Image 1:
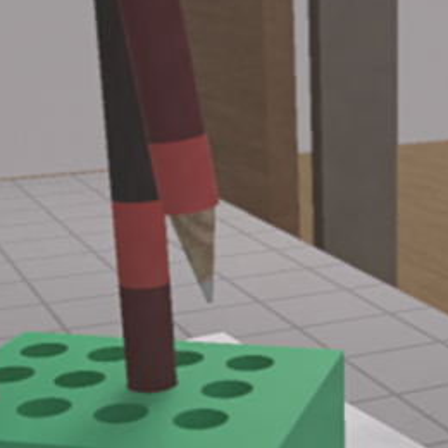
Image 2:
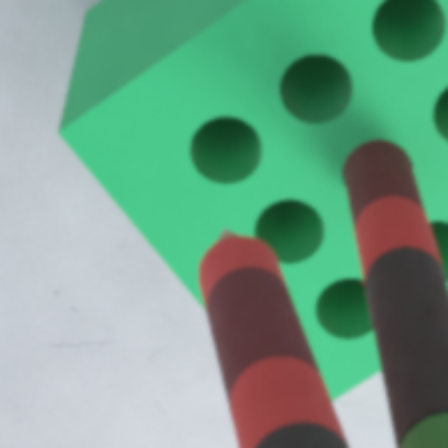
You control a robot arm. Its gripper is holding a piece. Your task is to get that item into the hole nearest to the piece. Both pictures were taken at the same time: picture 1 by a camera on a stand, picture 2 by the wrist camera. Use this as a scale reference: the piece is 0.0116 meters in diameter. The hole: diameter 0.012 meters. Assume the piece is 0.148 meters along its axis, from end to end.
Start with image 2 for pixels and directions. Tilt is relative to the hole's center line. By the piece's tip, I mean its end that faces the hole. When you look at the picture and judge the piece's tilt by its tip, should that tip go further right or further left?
The tip should go further right.
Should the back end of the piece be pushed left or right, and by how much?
Left, 5°
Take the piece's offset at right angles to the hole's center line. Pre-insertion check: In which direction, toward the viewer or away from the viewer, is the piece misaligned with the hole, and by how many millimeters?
Away from the viewer, 3.9 mm
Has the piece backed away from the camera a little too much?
Yes
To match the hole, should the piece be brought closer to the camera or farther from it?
Closer
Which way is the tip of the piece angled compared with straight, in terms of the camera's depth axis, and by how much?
Away from the camera, 6°
